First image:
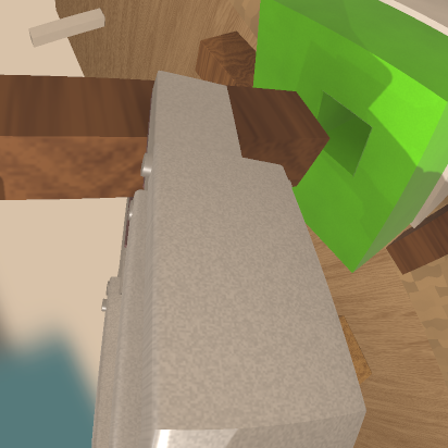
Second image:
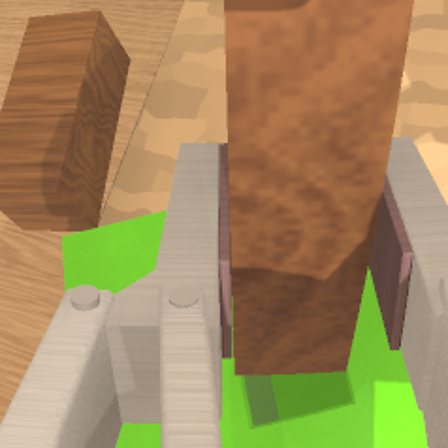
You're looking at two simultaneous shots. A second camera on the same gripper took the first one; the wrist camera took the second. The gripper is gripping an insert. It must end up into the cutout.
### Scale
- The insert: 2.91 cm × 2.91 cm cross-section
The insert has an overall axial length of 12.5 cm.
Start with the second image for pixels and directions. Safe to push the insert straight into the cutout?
No. Tilt the insert's tail end 14° left and 15° down in the image, pivoting on its tip. Roll it 7° counterclockwise, as seen from its tail end. Shift the insert 3.5 mm left and 5.3 mm down in the image. Then push it straight in.
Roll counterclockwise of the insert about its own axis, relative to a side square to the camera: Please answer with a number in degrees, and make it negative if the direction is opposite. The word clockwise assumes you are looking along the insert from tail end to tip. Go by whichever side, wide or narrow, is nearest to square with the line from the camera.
7
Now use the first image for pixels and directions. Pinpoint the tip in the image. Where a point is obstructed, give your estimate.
[299, 138]
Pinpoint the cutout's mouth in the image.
[337, 134]
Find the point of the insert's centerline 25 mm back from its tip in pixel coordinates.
[251, 138]
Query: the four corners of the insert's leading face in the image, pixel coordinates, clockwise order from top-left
[298, 95], [329, 138], [298, 182], [273, 139]
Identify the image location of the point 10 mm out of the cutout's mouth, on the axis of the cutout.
[323, 142]
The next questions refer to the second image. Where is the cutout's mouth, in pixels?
[291, 367]
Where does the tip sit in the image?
[287, 330]
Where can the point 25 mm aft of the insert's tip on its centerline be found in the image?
[291, 279]
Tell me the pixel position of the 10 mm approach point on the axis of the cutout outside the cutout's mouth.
[284, 360]
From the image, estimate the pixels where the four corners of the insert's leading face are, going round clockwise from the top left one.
[237, 291], [331, 288], [340, 369], [239, 374]
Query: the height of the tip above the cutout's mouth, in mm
22.8
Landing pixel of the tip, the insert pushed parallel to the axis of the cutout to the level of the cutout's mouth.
[302, 349]
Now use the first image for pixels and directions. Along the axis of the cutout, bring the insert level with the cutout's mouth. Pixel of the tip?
[333, 122]
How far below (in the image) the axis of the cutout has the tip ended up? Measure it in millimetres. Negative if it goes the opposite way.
-6.3
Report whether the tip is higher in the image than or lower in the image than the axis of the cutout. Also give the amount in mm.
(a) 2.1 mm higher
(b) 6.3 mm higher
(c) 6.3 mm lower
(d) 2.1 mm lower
b
